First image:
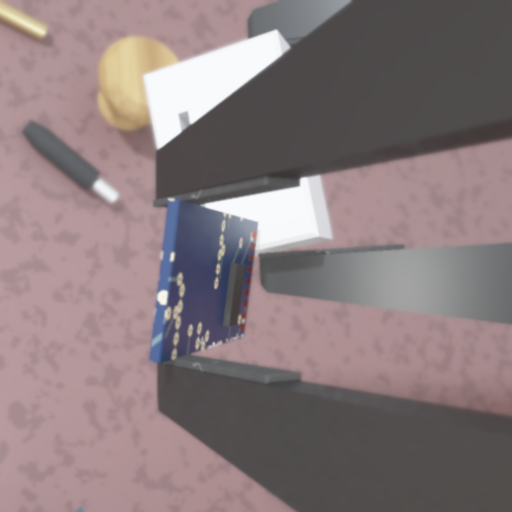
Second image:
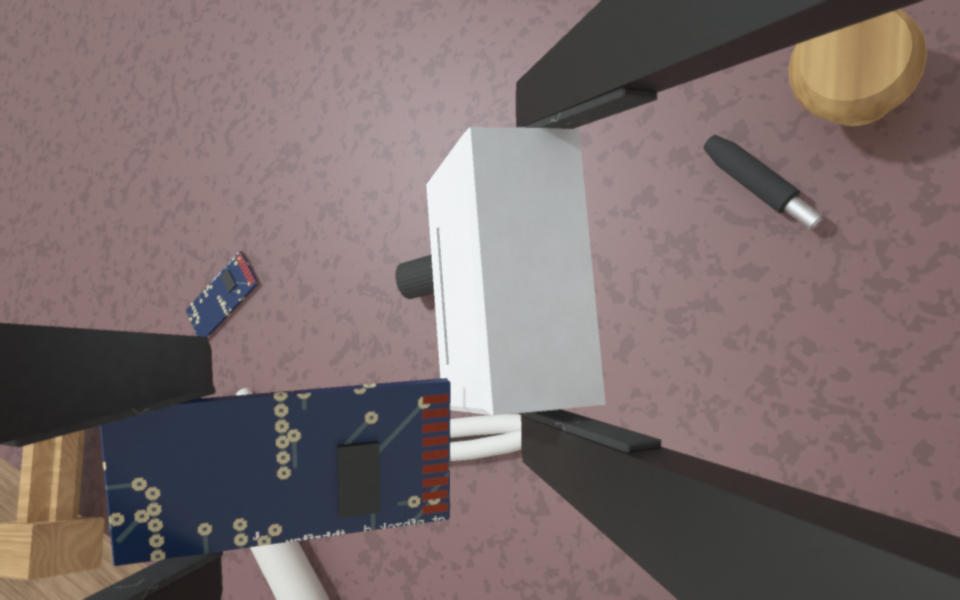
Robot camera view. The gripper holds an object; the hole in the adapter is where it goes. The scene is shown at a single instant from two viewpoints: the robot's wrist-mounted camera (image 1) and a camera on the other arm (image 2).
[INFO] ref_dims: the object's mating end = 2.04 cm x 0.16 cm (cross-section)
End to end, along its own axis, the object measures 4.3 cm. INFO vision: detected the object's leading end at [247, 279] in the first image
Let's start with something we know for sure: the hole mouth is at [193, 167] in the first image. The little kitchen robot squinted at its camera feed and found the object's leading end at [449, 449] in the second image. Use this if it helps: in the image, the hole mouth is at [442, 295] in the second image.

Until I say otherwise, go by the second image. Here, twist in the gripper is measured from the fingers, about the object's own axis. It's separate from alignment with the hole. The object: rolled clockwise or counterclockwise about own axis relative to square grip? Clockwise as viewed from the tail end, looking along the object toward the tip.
Clockwise
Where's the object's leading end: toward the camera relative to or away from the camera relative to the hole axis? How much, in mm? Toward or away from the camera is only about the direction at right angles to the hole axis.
Toward, 6.5 mm
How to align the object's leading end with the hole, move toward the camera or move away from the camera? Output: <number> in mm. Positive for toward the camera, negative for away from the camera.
-6.5
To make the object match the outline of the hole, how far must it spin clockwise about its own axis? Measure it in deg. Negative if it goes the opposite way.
-19
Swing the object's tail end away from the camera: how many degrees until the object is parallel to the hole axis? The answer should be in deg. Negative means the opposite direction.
1
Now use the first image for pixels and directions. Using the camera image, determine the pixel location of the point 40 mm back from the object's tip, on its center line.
[172, 281]
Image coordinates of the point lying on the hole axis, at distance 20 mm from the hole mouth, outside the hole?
[152, 151]
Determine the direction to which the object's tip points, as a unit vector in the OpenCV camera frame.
[0.39, -0.03, 0.92]
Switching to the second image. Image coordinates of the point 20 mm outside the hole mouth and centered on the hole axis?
[306, 302]
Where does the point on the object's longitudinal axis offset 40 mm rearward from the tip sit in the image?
[134, 484]
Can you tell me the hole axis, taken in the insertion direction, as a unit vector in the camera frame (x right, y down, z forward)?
[0.96, -0.05, 0.27]
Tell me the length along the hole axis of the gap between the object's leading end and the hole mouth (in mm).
2.1 mm
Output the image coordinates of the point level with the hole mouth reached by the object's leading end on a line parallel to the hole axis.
[464, 447]
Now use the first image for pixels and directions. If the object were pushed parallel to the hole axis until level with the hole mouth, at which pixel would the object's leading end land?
[250, 279]
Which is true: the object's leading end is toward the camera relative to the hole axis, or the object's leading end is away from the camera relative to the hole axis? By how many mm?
Toward, 14.8 mm
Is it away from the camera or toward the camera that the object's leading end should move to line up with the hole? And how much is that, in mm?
Away, 14.8 mm
